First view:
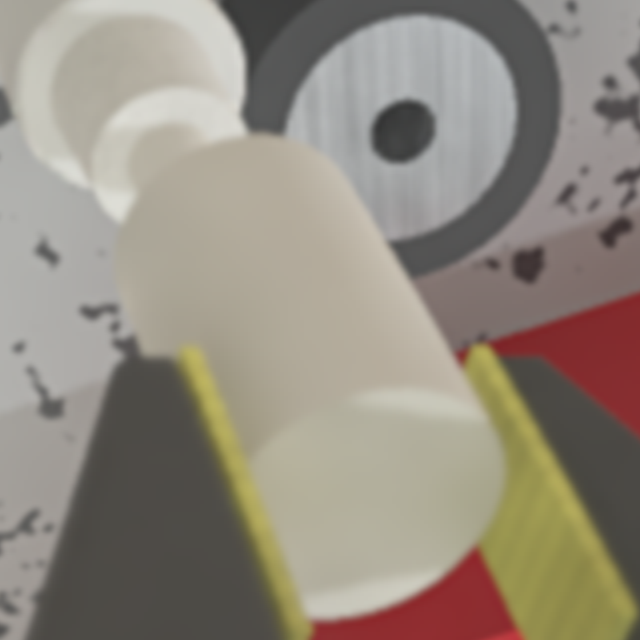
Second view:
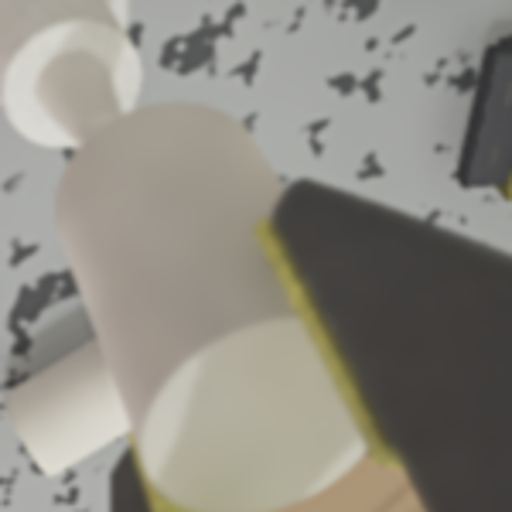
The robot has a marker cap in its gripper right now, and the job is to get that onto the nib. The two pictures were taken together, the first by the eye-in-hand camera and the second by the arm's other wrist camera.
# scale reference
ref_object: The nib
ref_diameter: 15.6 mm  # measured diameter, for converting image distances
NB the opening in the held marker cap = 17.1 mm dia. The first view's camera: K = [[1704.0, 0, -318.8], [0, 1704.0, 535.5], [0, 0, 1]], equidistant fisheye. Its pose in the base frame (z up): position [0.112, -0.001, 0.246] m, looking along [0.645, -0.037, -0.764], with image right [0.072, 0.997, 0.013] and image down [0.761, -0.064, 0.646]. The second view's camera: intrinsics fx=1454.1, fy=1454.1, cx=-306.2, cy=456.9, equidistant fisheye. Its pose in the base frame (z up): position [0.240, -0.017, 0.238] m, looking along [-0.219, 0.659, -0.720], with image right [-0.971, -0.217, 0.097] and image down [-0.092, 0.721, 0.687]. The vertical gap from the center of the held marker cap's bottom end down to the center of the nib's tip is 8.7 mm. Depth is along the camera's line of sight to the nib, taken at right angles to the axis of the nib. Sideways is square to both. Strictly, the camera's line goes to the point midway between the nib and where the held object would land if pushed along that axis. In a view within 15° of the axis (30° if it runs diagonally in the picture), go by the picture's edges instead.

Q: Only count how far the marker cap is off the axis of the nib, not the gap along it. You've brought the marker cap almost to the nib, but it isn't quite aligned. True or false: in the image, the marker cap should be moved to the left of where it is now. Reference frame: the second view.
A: True
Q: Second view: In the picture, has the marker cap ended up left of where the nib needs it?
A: No
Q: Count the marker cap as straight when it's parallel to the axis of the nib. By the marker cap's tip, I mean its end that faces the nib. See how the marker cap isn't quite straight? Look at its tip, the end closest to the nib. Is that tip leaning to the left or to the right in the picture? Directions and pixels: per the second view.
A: Right
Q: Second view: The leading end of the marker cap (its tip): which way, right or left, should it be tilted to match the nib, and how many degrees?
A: Left, 3°
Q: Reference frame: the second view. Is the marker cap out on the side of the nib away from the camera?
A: Yes
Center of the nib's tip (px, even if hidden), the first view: [200, 217]
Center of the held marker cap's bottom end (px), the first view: [237, 243]
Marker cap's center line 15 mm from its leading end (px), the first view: [297, 368]
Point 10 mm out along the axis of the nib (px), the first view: [234, 283]
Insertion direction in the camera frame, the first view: [-0.01, -0.65, 0.76]
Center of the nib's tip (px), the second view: [103, 135]
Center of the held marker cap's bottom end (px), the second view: [160, 195]
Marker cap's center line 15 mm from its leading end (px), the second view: [212, 301]
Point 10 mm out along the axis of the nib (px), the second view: [140, 196]
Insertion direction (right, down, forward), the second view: [-0.10, -0.69, 0.72]
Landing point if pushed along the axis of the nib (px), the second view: [128, 143]
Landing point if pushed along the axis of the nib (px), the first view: [206, 187]
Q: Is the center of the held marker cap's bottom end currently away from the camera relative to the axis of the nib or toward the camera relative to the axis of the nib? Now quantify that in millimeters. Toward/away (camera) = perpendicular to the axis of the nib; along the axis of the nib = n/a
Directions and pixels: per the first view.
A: 2.2 mm toward
